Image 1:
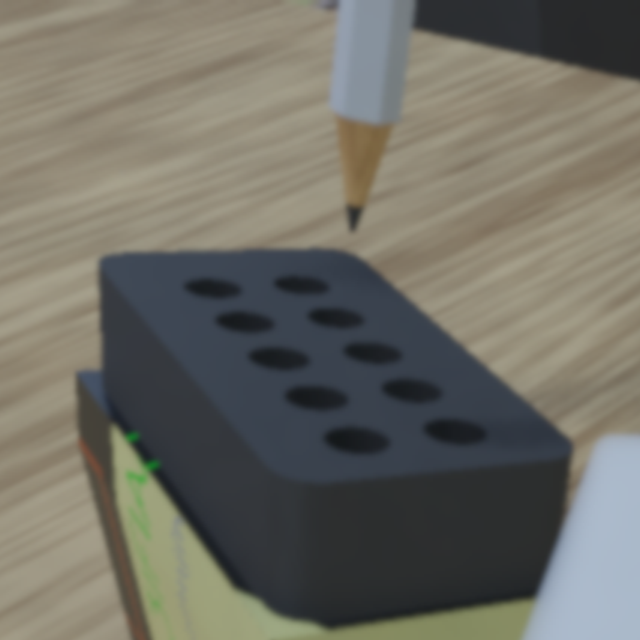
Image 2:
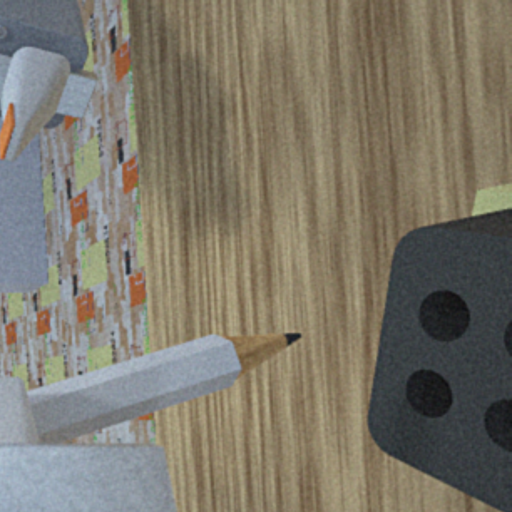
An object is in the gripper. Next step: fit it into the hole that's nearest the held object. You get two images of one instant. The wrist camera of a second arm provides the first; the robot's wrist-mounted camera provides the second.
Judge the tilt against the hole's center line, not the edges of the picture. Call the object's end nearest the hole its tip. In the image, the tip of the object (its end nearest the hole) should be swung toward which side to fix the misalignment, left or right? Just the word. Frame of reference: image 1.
right

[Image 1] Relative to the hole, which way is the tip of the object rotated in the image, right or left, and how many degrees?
Left, 3 degrees

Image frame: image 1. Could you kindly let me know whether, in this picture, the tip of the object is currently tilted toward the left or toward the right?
The tip is tilted toward the left.

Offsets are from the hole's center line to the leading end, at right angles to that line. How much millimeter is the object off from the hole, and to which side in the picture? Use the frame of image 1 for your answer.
2 mm to the left

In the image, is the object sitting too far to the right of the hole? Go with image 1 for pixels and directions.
No

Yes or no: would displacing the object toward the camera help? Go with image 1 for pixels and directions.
No

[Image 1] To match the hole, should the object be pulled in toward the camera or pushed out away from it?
Pushed out
